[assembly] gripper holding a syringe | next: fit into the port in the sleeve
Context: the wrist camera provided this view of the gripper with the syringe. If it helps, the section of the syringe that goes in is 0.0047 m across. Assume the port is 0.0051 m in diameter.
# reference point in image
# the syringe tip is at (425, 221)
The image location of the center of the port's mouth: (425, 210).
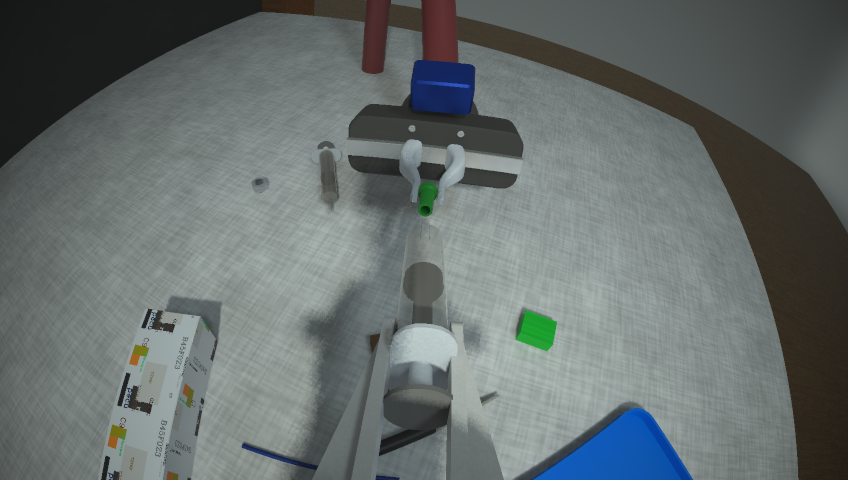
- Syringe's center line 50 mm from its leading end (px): (423, 281)
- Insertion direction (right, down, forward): [0.08, -0.56, 0.83]
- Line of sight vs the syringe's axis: 27 degrees
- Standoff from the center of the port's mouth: 7.7 mm
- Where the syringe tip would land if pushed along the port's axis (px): (426, 213)
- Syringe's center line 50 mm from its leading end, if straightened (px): (416, 288)

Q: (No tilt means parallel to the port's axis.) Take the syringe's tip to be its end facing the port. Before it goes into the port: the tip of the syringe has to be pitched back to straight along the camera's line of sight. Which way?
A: Toward the lens

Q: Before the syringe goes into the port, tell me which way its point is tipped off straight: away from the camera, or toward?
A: Away

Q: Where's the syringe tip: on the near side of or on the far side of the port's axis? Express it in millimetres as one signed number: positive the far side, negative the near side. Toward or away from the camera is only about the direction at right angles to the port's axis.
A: 2.0

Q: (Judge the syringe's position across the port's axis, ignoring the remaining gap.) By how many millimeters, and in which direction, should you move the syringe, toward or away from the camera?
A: 2.0 mm toward the camera

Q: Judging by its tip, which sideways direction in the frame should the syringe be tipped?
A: Right

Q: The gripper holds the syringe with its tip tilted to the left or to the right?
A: The tip is tilted to the left.

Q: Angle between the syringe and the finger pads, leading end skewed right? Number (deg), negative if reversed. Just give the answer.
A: -2
